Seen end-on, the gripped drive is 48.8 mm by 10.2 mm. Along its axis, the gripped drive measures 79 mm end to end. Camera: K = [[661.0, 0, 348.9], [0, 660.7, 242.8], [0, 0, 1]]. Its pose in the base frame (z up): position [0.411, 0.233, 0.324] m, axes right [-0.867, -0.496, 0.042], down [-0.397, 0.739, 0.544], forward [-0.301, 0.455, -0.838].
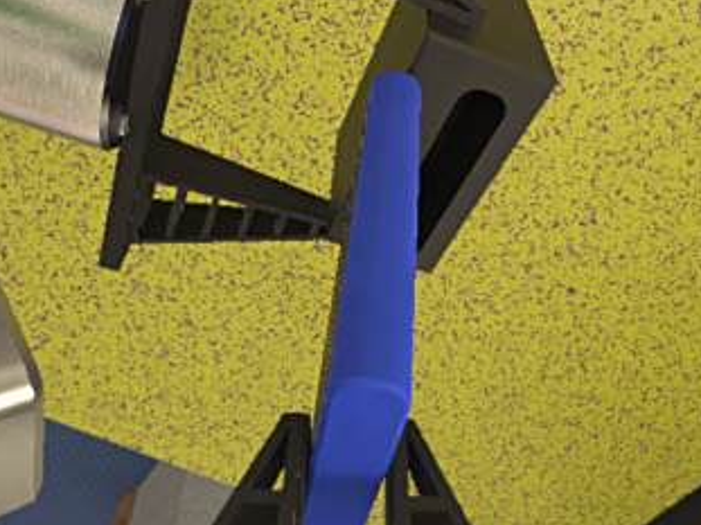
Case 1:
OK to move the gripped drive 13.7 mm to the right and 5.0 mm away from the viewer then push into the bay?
No. Tilt the gripped drive's rear end 3° to the right, pivoting on its tip. Roll it 12° clockwise, as seen from its rear end. Then make that move, and push it straight in.
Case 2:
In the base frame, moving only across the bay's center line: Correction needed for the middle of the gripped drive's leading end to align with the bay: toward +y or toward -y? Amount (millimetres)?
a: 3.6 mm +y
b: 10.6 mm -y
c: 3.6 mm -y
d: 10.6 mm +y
c
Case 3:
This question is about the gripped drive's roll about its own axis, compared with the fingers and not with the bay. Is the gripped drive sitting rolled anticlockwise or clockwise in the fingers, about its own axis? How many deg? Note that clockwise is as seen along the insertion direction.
Clockwise, 8°
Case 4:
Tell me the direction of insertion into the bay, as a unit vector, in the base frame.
[0.00, -0.18, -0.98]
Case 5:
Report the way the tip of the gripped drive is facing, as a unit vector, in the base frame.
[-0.05, -0.19, -0.98]
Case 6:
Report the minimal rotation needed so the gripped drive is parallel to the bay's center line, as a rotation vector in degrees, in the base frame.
[1, -3, 0]
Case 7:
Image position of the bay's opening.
(437, 181)
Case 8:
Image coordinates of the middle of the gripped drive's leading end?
(378, 167)
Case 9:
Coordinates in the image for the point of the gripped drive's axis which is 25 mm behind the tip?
(370, 238)
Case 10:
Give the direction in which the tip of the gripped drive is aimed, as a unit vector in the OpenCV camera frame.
[0.09, -0.65, 0.75]
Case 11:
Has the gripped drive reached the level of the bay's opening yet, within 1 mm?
Yes
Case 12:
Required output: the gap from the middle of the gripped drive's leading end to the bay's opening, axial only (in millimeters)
0.5 mm
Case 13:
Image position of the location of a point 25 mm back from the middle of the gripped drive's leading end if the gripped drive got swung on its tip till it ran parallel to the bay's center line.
(376, 239)
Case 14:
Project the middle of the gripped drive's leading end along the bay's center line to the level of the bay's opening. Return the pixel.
(378, 166)
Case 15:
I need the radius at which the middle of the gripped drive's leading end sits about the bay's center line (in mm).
14.5 mm
